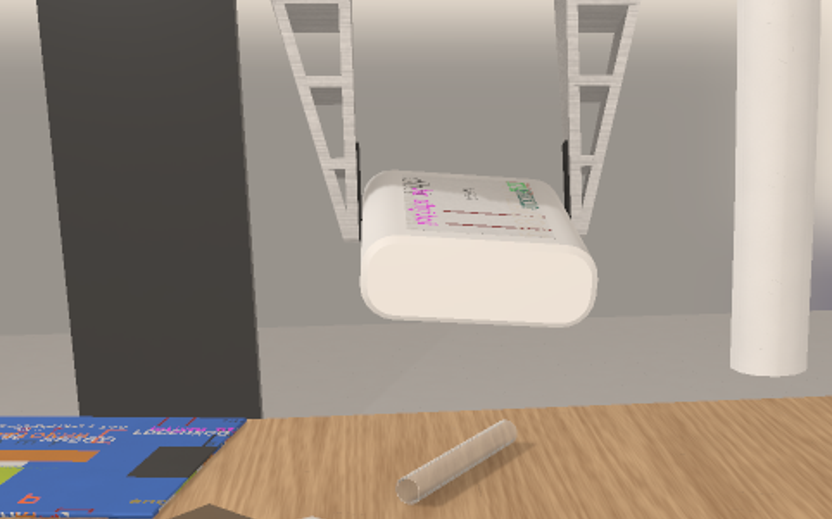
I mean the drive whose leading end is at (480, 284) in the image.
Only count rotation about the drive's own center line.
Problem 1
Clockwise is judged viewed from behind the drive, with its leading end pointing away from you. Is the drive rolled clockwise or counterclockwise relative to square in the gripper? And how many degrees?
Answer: counterclockwise, 5°
